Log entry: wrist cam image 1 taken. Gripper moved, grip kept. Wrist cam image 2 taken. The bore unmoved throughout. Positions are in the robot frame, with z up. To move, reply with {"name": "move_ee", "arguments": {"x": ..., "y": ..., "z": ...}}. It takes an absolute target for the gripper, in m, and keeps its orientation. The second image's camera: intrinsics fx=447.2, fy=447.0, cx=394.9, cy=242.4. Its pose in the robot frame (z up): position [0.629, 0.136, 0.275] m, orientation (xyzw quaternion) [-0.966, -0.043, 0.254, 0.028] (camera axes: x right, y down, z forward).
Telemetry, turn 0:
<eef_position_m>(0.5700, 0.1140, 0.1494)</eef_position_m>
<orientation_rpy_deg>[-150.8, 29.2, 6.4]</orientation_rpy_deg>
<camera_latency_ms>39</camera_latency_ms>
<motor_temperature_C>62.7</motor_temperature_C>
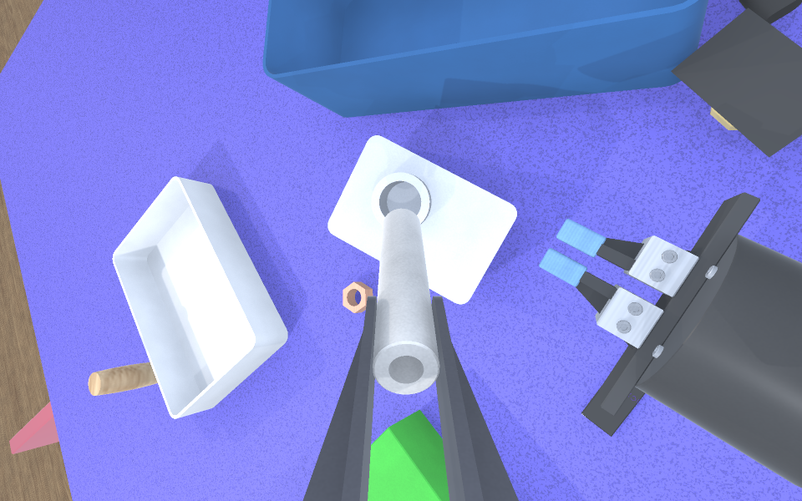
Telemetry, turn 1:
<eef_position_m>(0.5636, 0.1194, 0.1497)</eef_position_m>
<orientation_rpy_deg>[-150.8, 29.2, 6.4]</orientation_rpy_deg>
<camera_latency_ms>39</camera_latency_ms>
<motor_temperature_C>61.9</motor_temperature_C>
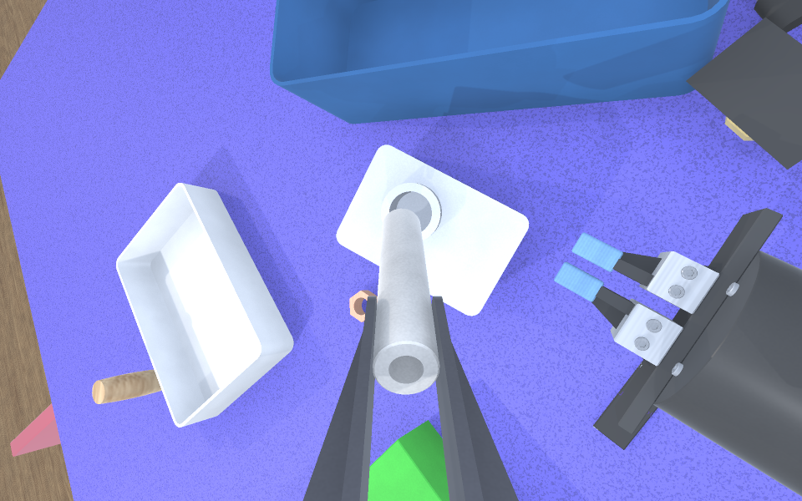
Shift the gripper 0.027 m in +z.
{"name": "move_ee", "arguments": {"x": 0.5636, "y": 0.1194, "z": 0.1767}}
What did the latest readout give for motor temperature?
61.9 C
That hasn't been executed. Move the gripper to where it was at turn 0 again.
{"name": "move_ee", "arguments": {"x": 0.5700, "y": 0.1140, "z": 0.1494}}
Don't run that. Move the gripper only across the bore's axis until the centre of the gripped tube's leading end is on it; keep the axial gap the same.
{"name": "move_ee", "arguments": {"x": 0.5632, "y": 0.1242, "z": 0.1506}}
